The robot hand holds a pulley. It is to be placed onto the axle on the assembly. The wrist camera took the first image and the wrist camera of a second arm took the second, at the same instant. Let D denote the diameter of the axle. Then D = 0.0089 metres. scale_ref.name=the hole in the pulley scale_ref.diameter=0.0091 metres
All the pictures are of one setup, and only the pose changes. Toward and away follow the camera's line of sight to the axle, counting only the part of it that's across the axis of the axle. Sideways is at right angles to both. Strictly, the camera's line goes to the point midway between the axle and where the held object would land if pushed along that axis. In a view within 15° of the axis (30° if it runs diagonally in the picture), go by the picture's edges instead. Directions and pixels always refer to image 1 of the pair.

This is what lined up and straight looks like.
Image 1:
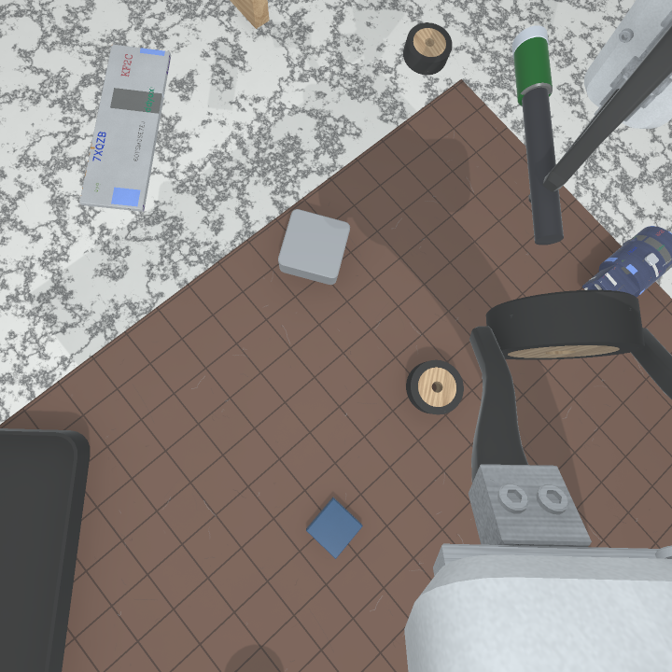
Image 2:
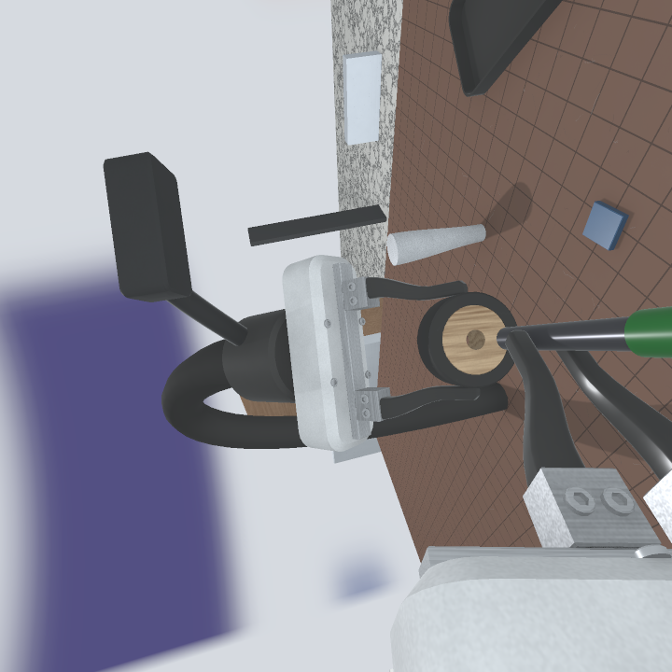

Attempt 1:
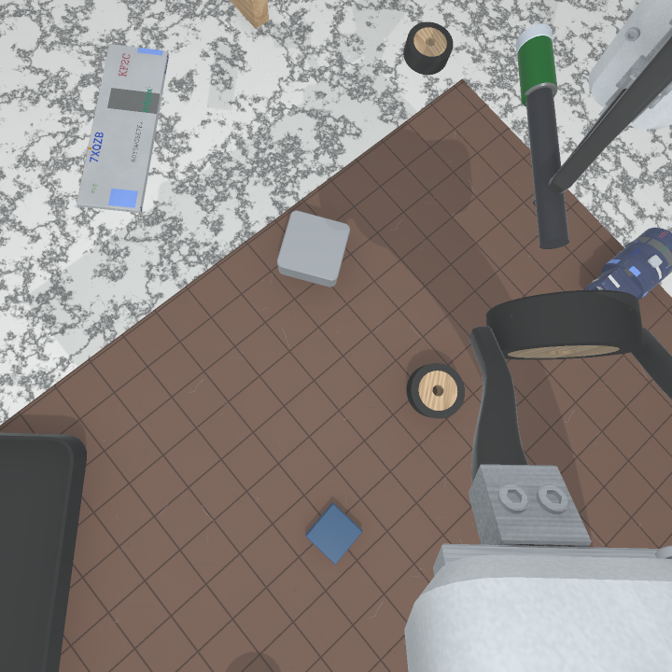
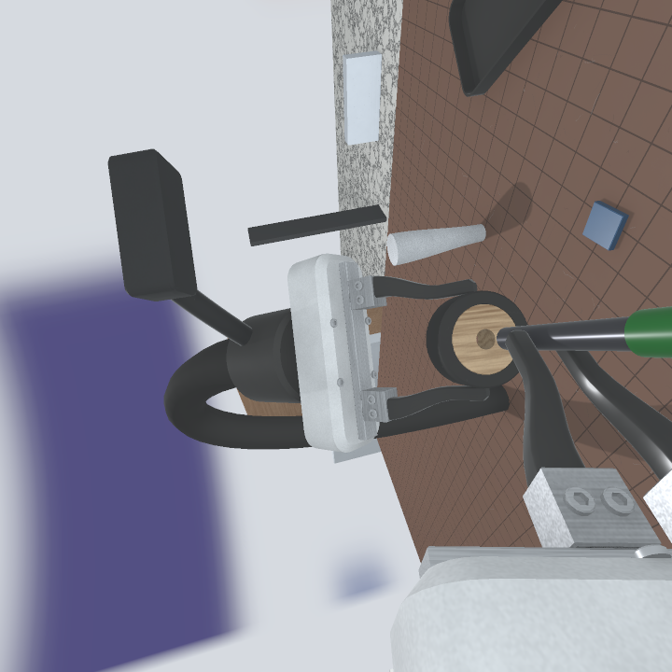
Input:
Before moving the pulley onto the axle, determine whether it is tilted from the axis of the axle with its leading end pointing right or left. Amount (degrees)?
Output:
0°

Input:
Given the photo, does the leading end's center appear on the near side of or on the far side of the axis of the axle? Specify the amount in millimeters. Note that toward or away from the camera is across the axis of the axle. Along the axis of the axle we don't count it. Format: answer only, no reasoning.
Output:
2.9 mm to the far side

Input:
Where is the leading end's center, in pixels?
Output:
(555, 307)

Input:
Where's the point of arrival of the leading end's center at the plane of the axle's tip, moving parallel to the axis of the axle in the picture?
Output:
(549, 247)

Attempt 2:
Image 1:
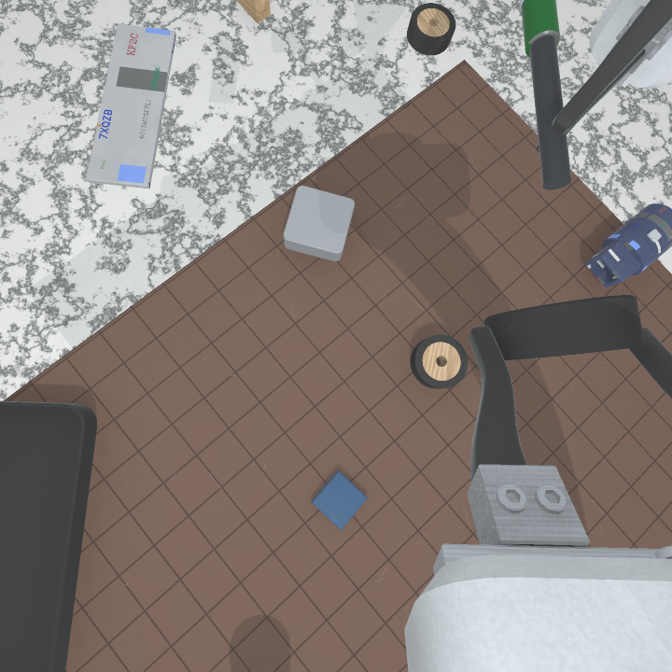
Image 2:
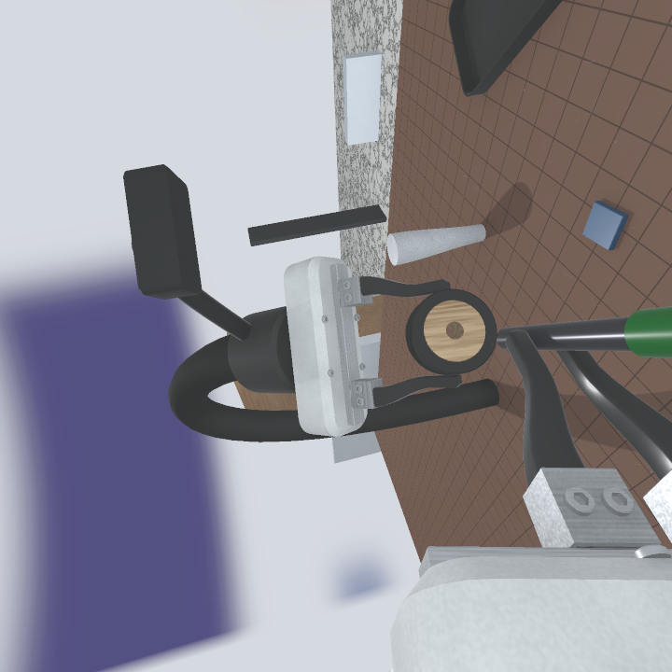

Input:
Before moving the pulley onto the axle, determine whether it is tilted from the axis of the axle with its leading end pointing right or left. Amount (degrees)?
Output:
3° left

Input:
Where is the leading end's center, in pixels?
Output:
(553, 308)

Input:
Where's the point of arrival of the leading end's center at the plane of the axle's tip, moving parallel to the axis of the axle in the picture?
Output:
(541, 184)

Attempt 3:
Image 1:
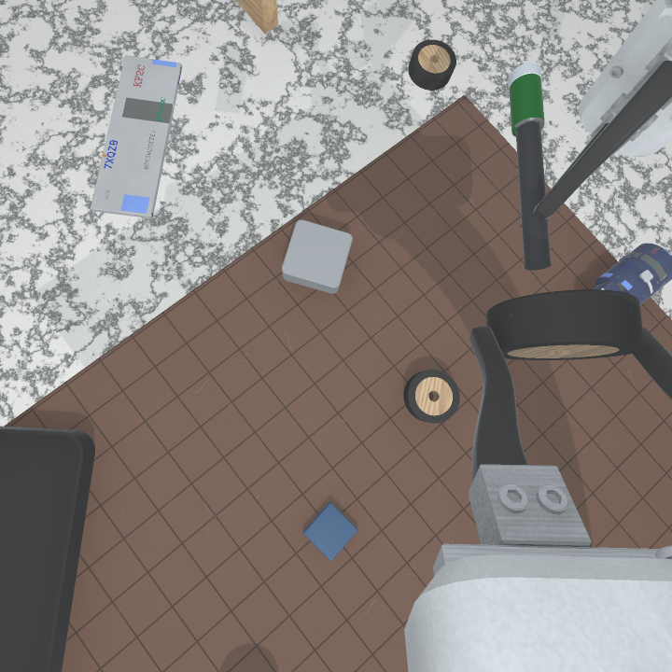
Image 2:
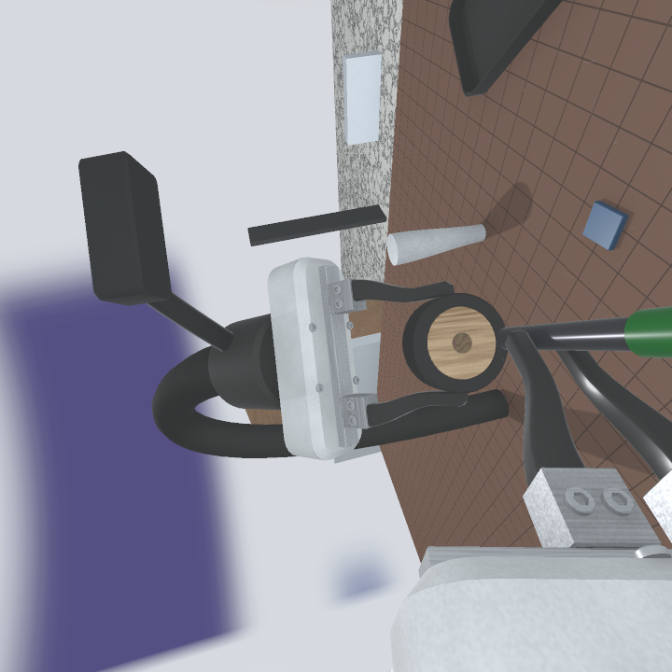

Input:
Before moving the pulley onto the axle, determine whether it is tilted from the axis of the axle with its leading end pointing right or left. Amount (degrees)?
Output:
0°

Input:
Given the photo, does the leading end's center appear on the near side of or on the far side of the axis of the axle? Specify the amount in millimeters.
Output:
8.2 mm to the near side

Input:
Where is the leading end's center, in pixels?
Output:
(556, 307)

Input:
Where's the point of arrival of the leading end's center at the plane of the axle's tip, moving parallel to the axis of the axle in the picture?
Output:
(552, 256)
